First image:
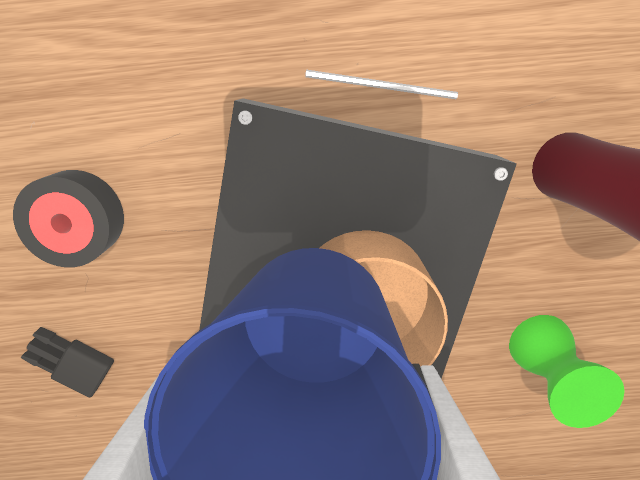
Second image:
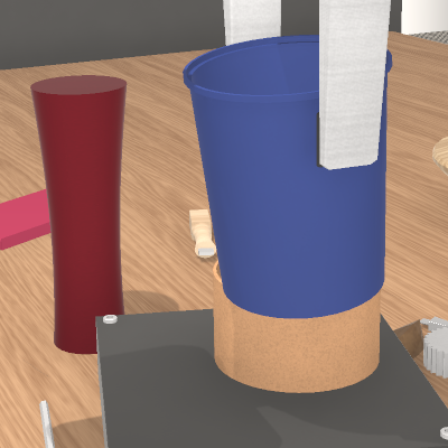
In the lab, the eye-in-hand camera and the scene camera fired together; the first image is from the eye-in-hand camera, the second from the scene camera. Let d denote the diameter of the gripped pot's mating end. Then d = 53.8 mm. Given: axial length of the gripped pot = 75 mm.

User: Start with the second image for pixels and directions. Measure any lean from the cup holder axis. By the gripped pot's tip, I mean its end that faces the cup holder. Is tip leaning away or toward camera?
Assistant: away

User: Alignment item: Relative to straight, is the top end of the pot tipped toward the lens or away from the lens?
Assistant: The top end is tipped 5.8° toward the lens.

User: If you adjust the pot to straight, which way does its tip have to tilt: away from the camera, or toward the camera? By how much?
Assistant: Toward the camera, 5.8 degrees

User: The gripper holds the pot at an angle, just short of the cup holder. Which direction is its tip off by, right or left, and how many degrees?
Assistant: Right, 4.0 degrees

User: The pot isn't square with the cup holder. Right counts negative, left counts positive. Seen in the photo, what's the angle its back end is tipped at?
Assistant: 4.0°

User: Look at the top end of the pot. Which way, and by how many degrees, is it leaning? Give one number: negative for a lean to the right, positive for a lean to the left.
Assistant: +4.0°

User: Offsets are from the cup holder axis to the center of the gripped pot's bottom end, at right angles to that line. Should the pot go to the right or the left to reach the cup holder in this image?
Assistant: The left

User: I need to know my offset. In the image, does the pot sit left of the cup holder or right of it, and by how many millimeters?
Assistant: Right of it, 2.3 mm

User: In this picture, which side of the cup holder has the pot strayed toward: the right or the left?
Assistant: It has strayed toward the right.

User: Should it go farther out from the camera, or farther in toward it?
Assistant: Farther out from the camera, 23.4 mm.

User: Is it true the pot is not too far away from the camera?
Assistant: Yes
